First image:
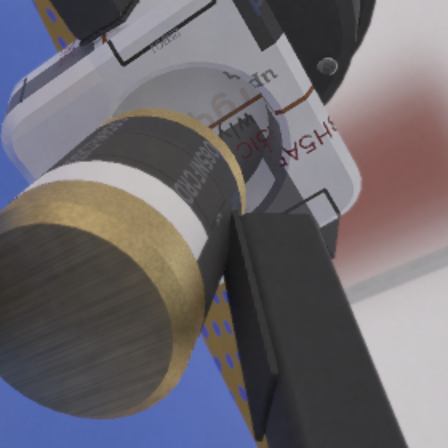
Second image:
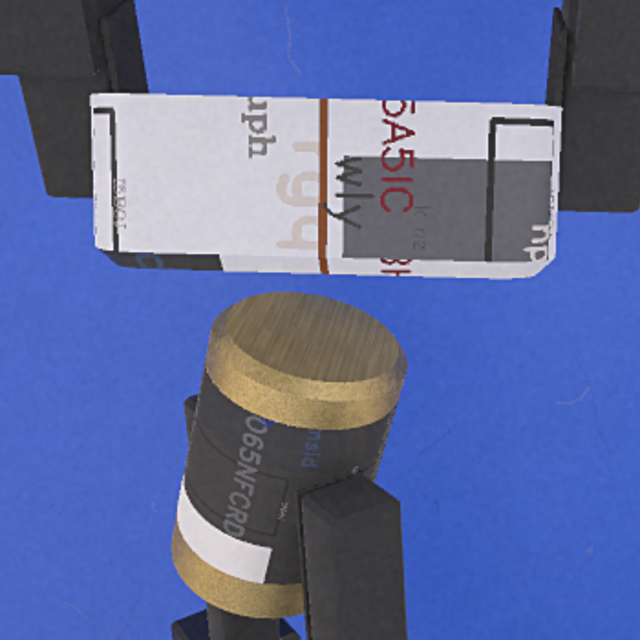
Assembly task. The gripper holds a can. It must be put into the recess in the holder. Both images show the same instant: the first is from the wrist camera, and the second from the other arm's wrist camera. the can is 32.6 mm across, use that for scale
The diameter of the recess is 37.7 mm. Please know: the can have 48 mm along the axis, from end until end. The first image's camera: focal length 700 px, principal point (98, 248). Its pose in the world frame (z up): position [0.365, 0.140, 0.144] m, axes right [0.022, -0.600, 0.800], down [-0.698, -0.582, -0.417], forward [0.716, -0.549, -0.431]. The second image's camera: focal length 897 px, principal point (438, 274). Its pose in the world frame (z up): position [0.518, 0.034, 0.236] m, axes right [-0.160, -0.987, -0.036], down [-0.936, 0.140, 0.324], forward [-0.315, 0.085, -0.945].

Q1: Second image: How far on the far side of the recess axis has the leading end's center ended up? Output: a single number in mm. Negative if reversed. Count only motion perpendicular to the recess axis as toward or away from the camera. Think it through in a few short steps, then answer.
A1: The second image: leading end at (314, 333), recess at (338, 250)
The first image: leading end at (159, 191), recess at (191, 160)
Let g be the gap along the axis, d the offset away from the second image's camera, and s the offset to the right in the second image
s ≈ -3.6 mm
In the second image it looks 13.7 mm out along the axis: 0.99 g - 0.12 d = 13.7
In the first image it looks -7.6 mm across the axis (right is positive): -1.0 d + 0.09 s = -7.6
Solving: g = 14.7 mm, d = 7.3 mm
Answer: 7.3
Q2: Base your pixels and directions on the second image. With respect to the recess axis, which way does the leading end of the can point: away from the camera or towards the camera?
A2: Towards
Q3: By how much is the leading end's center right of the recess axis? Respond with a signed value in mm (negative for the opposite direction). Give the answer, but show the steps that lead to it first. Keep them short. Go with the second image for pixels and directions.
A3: Leading end at (314, 333), recess at (338, 250)
Gap along the axis ≈ 14.6 mm
Pushed straight in, it lands at (314, 244)
Its miss has a component of 23.2 px left
Scale that way ≈ 6.39 px/mm
Offset = 23.2 / 6.39 = 3.6 mm
Answer: -3.6
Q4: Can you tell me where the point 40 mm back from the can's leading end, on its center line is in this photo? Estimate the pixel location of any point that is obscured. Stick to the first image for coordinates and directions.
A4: (85, 294)
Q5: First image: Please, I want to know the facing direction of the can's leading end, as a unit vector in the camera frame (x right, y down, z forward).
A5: [0.33, -0.42, 0.85]
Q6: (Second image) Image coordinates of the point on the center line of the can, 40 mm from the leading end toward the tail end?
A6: (268, 523)
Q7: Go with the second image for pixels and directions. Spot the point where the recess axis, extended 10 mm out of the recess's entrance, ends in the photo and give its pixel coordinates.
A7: (337, 314)
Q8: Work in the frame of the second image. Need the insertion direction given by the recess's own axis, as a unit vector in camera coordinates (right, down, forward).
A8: [0.03, -0.99, -0.14]
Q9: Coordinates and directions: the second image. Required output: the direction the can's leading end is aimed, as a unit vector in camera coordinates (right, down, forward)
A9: [0.26, -0.88, -0.39]
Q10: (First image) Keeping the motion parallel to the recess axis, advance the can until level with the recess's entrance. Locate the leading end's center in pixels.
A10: (152, 161)
